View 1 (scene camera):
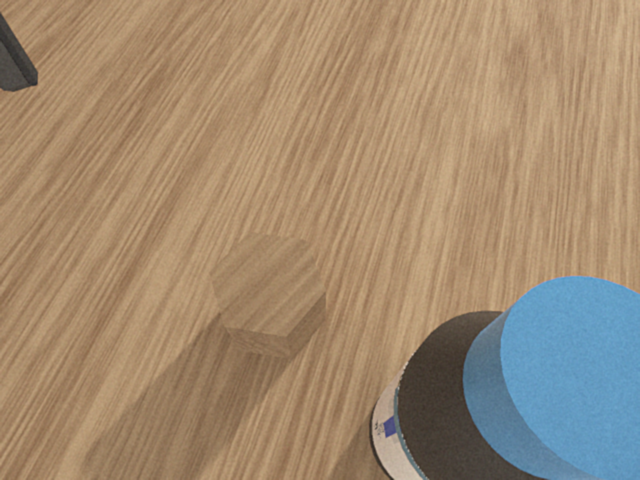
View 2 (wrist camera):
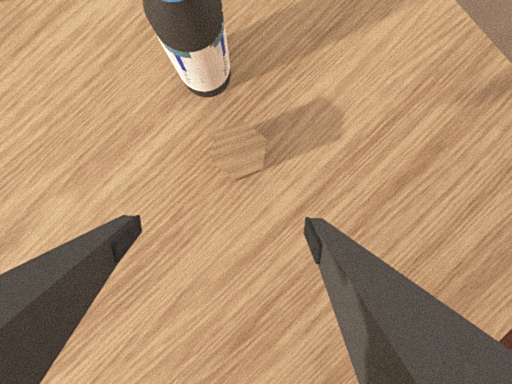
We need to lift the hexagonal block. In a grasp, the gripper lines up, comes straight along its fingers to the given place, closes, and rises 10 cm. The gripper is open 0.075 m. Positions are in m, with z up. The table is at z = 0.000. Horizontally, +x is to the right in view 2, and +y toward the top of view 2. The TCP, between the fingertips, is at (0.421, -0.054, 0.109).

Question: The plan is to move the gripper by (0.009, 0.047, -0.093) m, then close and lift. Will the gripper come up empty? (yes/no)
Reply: no

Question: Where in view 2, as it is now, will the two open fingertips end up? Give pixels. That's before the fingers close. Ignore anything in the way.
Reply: (198, 150) and (290, 152)

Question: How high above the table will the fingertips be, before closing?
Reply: 0.016 m

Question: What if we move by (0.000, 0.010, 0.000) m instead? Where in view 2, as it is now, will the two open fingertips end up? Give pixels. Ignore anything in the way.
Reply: (141, 201) and (304, 203)

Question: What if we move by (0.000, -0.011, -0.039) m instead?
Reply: (167, 232) and (290, 234)
